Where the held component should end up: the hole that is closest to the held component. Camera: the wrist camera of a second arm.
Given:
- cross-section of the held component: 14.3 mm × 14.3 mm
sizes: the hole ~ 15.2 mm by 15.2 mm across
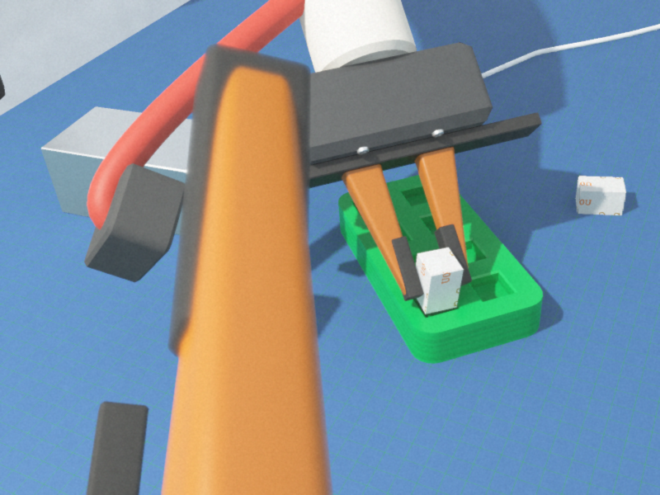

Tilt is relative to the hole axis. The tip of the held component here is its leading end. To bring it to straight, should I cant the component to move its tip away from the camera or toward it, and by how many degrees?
Tip toward the camera, 3°
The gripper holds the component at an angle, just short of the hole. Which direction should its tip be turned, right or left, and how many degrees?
Right, 6 degrees
